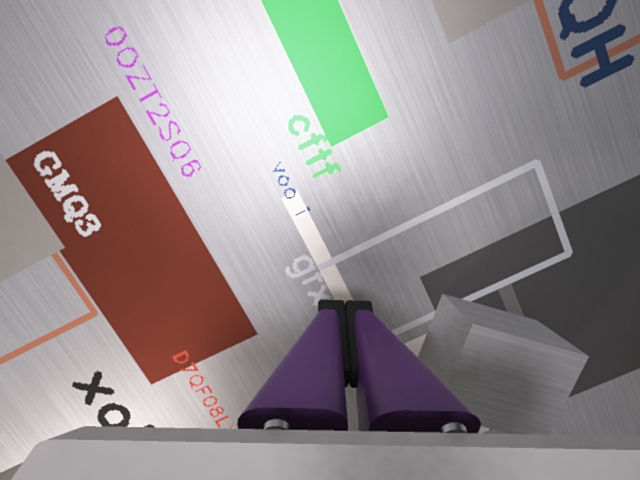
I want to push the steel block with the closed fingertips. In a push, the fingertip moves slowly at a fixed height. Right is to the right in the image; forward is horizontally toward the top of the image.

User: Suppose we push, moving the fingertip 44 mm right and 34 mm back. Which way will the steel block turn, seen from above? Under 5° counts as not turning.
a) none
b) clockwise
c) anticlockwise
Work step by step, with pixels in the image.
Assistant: The push goes from [344, 308] to [459, 393].
In the image, it goes mostly right.
The center of mass is at [490, 363]. Projected to the push's height, it's at [497, 371].
The push's line passes below the center of mass.
Pushing right, below the center of mass, turns it counterclockwise.
Answer: c

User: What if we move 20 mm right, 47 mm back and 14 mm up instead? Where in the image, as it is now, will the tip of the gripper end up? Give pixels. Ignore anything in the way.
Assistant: [403, 453]

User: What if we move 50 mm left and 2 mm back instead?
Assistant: [202, 314]

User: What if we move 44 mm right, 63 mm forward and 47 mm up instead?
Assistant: [618, 84]

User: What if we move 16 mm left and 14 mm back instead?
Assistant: [299, 344]

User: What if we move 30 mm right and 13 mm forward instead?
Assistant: [430, 272]

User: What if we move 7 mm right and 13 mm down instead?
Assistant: [359, 295]
